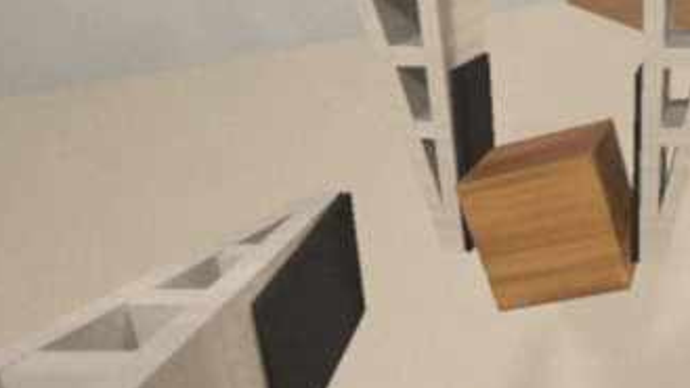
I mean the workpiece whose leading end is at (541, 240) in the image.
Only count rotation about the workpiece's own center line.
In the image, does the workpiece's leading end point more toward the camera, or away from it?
toward
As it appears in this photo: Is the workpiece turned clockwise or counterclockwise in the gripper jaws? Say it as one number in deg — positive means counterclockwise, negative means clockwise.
15
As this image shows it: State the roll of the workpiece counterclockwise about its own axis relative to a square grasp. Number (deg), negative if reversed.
15
